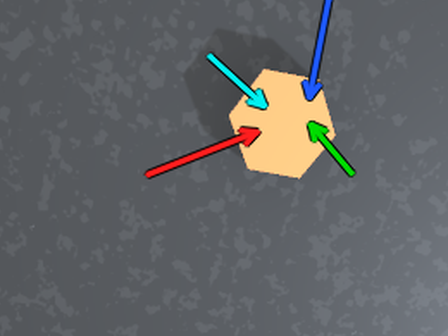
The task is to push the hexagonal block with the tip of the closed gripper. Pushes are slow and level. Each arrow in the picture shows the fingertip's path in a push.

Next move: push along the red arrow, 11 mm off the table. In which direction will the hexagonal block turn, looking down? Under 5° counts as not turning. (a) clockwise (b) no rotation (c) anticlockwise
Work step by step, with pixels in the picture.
The push goes from (148, 174) to (256, 132).
In the picture, it goes mostly right.
The center of mass is at (281, 123).
The push's line passes through the center of mass.
Pushing right, through the center of mass, slides it with almost no turn.
Answer: b
